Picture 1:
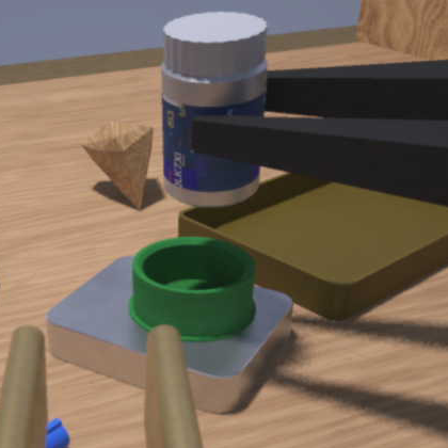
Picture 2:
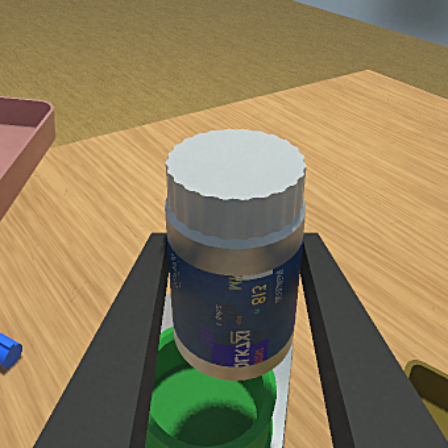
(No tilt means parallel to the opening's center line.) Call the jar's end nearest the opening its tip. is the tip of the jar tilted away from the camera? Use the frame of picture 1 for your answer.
yes
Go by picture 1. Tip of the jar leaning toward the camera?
No
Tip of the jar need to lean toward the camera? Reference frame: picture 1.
Yes
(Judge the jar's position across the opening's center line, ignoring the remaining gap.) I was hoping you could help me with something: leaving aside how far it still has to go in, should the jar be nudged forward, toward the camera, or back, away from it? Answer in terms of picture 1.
forward
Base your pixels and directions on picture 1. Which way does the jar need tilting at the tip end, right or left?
Left
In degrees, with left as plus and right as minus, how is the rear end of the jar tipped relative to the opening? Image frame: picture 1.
+2°
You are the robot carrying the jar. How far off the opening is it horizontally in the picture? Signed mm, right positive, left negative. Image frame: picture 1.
+5.9 mm
